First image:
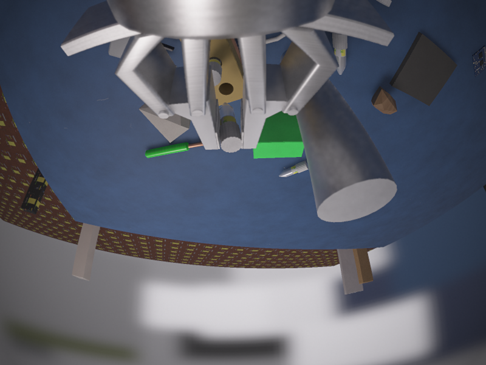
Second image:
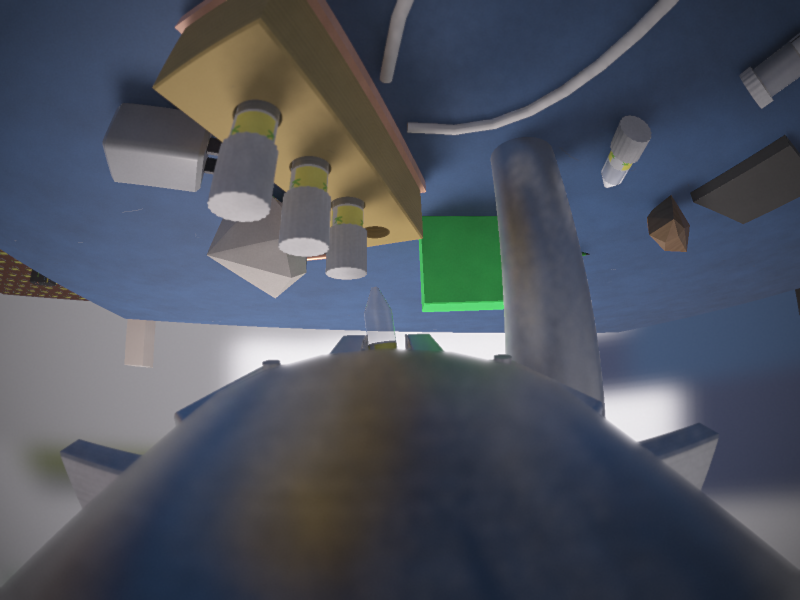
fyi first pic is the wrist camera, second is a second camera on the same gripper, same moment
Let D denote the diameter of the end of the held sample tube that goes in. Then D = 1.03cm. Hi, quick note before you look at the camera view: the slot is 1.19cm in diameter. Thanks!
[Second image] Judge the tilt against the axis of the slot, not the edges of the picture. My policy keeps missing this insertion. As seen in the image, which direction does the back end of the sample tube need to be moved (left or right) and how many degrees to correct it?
Left, 7 degrees
